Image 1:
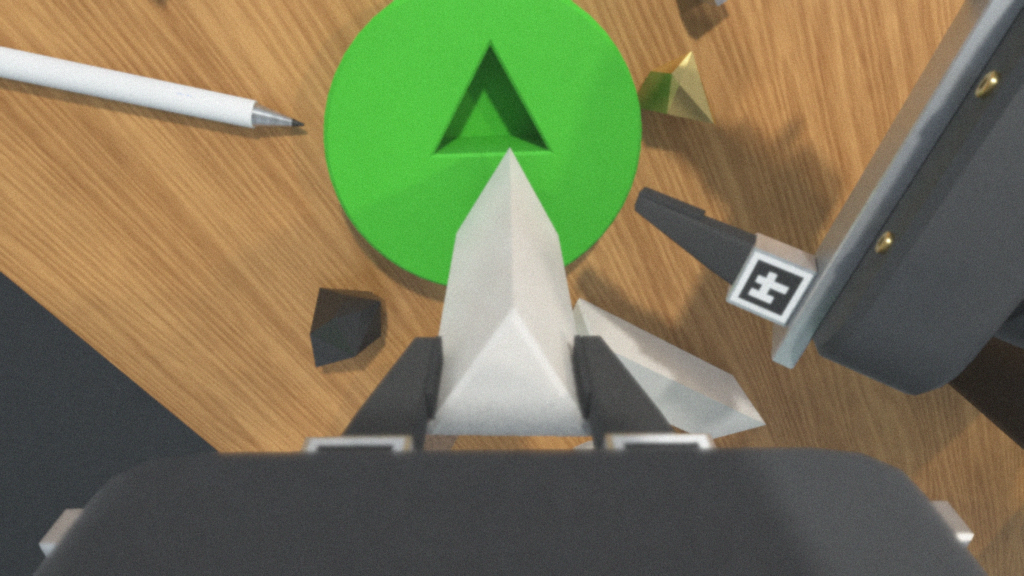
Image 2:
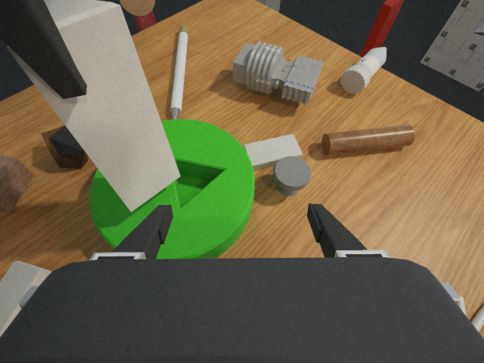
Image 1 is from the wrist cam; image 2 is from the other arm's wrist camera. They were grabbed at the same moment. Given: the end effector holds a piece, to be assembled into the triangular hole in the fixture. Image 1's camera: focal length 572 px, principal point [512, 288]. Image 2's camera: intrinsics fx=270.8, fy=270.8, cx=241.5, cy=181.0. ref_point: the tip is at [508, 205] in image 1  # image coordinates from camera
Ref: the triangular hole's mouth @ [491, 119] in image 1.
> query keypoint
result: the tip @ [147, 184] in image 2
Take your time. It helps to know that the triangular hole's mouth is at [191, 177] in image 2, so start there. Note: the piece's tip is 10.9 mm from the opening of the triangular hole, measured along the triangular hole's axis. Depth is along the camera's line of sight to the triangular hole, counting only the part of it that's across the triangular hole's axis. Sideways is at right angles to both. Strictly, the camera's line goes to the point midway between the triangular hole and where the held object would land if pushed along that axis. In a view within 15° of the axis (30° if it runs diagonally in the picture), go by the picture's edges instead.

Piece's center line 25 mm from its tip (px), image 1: [508, 236]
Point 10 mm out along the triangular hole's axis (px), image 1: [493, 127]
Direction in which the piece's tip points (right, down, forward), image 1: [-0.01, -0.50, 0.86]
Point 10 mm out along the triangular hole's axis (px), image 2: [189, 169]
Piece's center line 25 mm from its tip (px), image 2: [133, 158]
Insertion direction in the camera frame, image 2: [0.00, 0.49, 0.87]
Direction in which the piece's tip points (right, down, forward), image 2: [0.02, 0.56, 0.83]
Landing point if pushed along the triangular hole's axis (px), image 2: [152, 192]
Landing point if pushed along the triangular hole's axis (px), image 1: [505, 193]
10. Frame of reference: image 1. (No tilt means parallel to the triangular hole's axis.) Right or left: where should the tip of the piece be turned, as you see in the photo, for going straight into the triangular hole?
left
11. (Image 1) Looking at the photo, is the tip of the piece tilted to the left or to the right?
To the right.
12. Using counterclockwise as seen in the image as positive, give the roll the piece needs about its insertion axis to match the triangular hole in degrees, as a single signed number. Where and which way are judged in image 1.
2
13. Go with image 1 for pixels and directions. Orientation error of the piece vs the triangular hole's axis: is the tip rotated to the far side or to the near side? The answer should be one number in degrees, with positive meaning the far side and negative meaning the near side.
+1
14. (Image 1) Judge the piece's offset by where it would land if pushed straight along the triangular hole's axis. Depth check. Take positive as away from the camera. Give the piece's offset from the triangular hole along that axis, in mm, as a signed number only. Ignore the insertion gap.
+26.6
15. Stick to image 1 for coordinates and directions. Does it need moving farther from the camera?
No.
